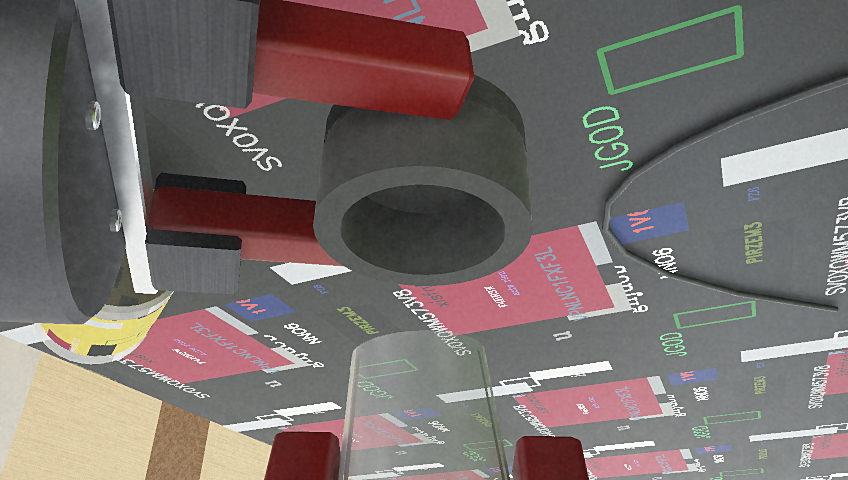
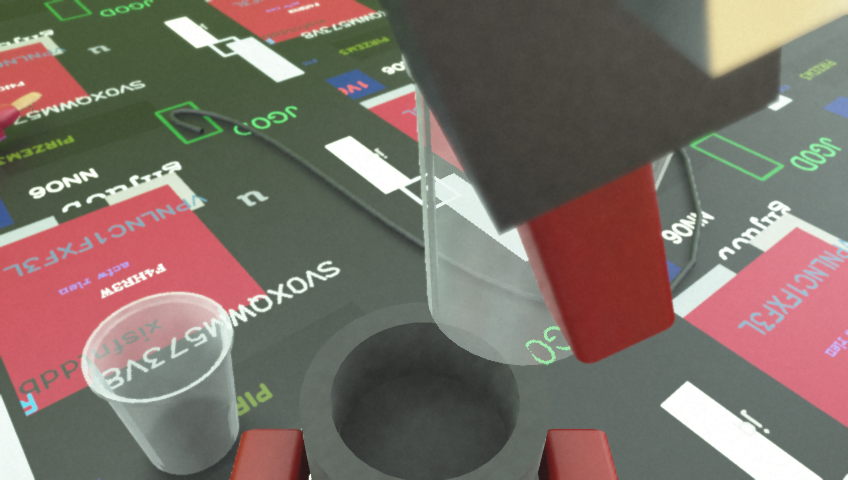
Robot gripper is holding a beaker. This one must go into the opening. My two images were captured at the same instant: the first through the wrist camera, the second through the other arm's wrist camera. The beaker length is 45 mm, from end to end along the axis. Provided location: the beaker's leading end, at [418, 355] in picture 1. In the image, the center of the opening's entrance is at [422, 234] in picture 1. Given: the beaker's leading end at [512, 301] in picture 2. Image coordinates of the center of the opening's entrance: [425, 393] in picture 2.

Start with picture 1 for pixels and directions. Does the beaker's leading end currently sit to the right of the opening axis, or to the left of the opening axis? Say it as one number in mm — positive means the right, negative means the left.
-0.3
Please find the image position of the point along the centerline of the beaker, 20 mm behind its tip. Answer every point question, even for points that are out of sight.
[422, 448]
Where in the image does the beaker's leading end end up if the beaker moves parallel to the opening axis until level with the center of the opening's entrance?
[420, 268]
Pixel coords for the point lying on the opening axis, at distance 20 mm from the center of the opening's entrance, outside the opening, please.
[420, 317]
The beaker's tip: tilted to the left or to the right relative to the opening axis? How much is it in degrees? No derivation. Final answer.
Left, 3.6°
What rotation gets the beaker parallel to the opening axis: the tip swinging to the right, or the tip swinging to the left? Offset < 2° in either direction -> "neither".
Right
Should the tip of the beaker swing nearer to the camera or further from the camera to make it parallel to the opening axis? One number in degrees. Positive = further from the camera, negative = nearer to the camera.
3.0
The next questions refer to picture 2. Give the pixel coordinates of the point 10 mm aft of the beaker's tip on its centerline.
[520, 256]
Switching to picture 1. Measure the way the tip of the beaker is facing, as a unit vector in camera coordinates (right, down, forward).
[-0.04, -0.87, 0.49]
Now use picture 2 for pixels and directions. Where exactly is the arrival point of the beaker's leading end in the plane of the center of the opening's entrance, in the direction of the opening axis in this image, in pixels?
[500, 378]
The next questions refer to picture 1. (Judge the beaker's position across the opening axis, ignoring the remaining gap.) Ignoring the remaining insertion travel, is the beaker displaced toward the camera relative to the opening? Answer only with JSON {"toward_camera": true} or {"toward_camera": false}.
{"toward_camera": false}
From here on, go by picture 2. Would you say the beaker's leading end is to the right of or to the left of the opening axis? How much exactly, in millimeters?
Right, 14.2 mm
